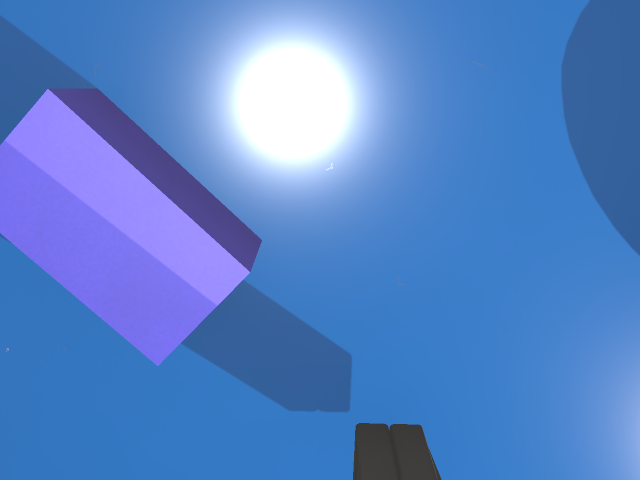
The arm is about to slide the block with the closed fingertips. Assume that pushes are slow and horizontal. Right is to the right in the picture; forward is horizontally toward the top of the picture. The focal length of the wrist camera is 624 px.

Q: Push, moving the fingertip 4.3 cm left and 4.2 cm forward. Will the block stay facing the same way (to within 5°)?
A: Yes.
